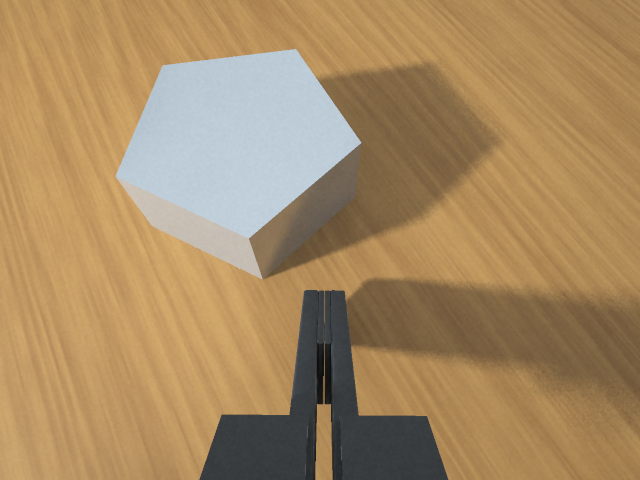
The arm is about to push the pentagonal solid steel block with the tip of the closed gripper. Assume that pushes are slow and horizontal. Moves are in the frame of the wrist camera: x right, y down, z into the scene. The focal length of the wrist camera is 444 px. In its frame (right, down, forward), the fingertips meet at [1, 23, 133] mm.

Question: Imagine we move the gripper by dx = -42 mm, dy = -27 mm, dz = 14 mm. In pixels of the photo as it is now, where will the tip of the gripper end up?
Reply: [197, 226]

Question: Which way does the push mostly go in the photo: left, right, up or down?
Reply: left

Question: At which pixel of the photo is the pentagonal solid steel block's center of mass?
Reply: [245, 158]

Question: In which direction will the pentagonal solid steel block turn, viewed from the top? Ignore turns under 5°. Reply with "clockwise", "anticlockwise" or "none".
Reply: clockwise

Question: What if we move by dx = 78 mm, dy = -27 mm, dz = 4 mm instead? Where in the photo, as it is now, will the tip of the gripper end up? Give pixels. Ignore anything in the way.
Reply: [576, 224]

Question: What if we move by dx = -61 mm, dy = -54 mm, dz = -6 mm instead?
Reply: [112, 129]

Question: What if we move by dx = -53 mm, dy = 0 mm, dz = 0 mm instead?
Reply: [145, 315]
